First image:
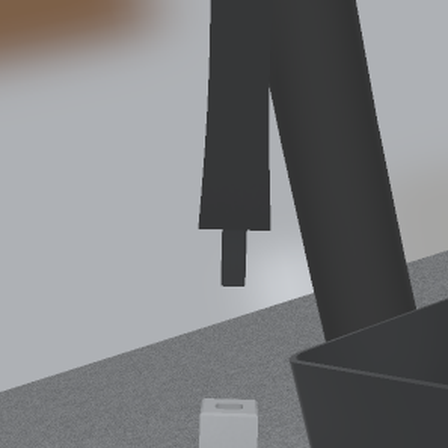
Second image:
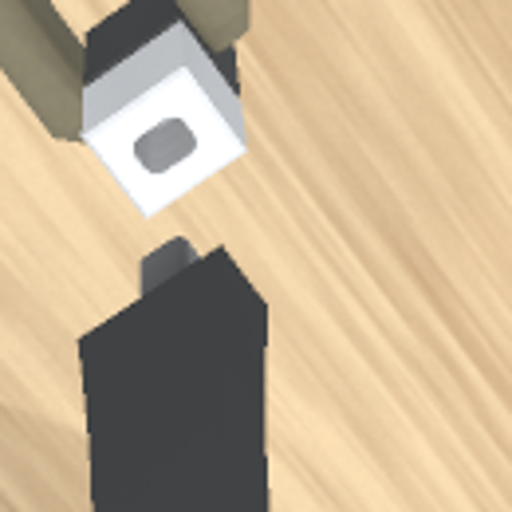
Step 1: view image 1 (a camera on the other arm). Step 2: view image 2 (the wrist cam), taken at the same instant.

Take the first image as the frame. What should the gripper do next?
It's lined up and straight, so slide it straight in.
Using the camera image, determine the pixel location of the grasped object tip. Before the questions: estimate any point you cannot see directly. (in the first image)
(232, 285)
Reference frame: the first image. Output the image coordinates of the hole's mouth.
(229, 405)
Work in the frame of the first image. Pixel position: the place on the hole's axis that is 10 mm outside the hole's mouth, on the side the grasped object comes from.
(231, 346)
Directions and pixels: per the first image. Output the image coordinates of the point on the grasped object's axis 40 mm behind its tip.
(240, 17)
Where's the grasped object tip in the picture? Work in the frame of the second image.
(169, 262)
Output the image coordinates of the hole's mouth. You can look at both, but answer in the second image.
(164, 146)
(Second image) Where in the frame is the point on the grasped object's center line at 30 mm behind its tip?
(179, 493)
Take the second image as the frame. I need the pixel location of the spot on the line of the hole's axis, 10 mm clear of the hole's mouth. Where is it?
(167, 201)
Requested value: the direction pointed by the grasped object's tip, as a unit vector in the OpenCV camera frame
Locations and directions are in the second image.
[0.00, -0.57, 0.82]
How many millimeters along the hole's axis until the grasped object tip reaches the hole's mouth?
19.8 mm
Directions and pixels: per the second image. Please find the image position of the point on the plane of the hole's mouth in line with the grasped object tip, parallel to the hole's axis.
(164, 146)
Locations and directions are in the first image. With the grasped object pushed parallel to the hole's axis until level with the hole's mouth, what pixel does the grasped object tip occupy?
(229, 405)
